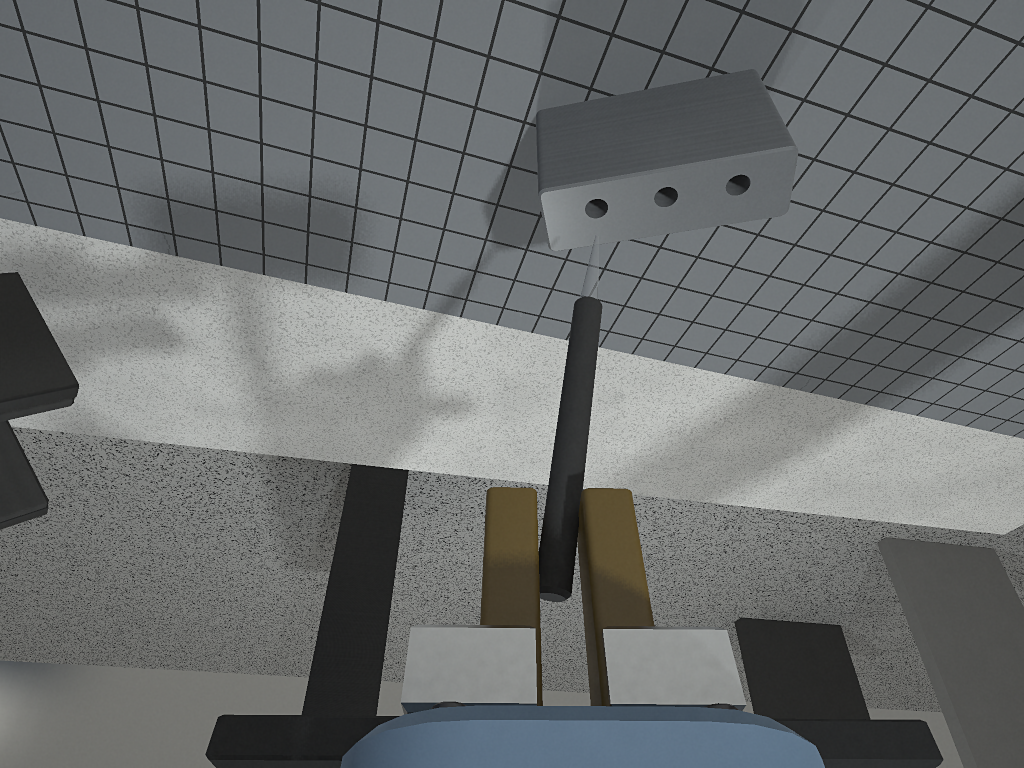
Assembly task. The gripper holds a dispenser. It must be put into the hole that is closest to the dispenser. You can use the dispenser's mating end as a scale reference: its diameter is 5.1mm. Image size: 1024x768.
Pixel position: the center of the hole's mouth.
(596, 208)

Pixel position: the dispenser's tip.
(596, 236)

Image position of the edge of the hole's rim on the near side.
(595, 199)

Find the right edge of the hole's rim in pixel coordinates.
(608, 206)

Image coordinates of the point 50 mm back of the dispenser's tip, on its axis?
(579, 374)

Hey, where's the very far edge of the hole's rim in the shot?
(597, 218)

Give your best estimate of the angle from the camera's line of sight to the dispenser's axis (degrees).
41 degrees

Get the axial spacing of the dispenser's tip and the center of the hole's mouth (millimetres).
22.5 mm

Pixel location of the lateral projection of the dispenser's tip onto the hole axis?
(602, 253)

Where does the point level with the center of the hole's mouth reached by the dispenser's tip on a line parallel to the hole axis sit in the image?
(591, 191)

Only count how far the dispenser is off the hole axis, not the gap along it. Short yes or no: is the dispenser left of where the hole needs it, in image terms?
Yes

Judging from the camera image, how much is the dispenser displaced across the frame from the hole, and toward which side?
0.9 mm toward the left

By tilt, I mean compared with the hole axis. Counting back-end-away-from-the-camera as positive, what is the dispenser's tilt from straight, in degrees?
2 degrees

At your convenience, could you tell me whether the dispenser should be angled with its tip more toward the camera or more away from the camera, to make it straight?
Away

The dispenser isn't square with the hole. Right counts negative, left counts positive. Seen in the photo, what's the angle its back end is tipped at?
9°

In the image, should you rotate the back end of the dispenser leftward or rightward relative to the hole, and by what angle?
Rightward, 9°

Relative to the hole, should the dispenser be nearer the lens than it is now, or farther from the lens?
Farther

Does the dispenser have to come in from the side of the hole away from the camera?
No
